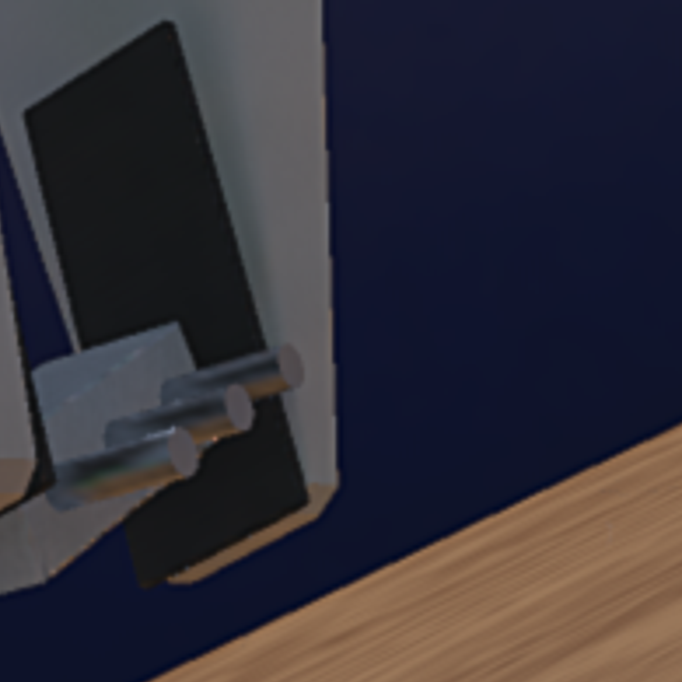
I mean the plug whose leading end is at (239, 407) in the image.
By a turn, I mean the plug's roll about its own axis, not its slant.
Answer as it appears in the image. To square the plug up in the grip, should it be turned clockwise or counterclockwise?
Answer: Clockwise
